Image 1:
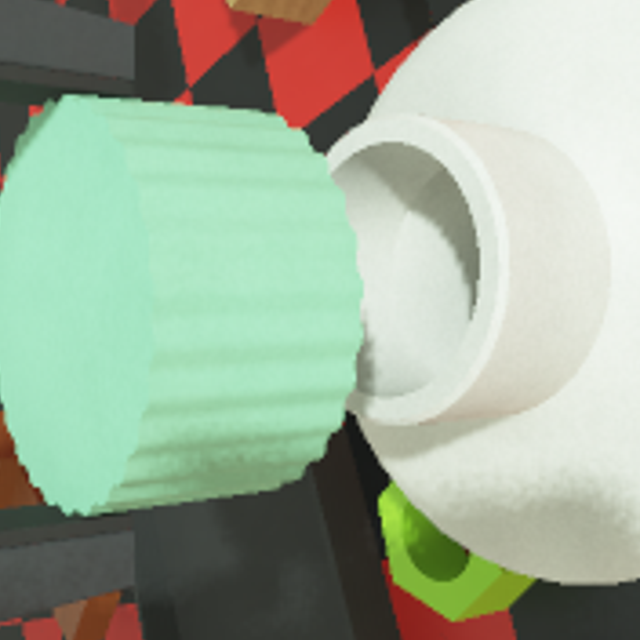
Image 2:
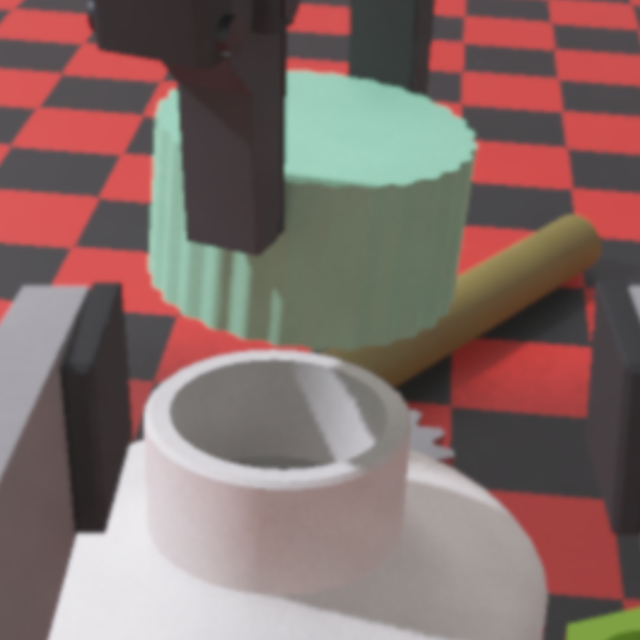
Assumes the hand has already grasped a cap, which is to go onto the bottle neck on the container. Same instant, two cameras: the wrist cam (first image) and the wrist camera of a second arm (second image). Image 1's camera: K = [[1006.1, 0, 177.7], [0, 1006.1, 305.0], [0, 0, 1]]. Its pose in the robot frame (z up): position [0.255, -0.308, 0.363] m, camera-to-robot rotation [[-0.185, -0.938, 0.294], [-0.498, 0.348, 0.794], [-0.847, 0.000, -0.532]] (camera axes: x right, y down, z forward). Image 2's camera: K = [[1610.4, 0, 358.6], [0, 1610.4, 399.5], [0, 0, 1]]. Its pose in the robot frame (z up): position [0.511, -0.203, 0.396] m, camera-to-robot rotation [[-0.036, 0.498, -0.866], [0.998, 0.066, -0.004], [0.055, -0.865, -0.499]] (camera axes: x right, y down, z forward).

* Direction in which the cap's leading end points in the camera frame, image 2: [-0.11, 0.86, 0.49]
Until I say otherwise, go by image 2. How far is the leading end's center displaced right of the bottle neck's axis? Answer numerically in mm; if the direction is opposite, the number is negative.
2.8
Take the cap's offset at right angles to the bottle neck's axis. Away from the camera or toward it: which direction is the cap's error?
Away from the camera.
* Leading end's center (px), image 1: (241, 301)
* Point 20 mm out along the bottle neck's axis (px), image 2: (282, 296)
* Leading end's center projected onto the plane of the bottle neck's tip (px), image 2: (297, 401)
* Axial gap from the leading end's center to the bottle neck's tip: 21.7 mm
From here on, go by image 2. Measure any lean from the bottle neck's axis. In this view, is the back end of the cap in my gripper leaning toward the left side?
No
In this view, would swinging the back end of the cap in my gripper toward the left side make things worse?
No
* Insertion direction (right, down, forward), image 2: [-0.05, 0.86, 0.50]
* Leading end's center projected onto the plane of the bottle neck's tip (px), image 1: (373, 301)
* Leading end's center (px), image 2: (302, 277)
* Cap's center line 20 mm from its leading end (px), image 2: (314, 152)
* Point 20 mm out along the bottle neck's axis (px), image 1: (259, 267)
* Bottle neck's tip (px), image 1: (379, 270)
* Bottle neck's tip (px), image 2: (278, 411)
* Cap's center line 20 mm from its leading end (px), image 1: (93, 305)
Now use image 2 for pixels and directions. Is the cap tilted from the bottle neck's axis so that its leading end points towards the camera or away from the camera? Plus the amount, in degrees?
Towards, 0.2°
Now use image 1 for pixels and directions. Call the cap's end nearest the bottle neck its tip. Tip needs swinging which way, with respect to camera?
Away from the camera.
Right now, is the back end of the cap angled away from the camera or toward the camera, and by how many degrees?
Away from the camera, 2.7 degrees
